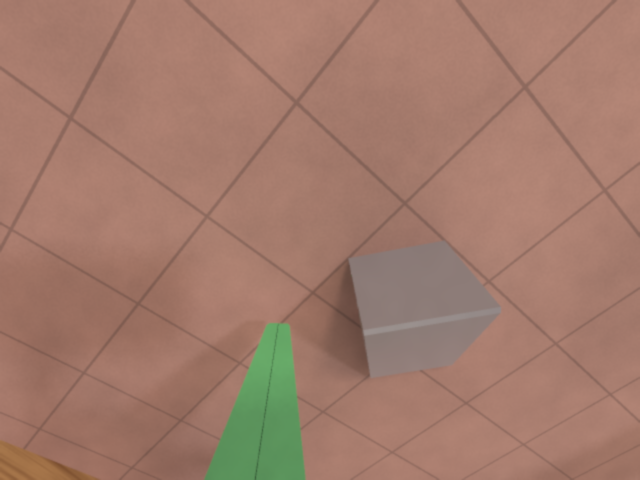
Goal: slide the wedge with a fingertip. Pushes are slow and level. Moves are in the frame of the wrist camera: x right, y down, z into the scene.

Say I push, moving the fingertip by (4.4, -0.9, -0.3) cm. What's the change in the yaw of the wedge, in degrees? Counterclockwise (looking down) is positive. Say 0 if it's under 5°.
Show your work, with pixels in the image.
The push goes from (278, 327) to (400, 306).
In the image, it goes mostly right.
The center of mass is at (410, 318).
The push's line passes above the center of mass.
Pushing right, above the center of mass, turns it clockwise.
Answer: -23
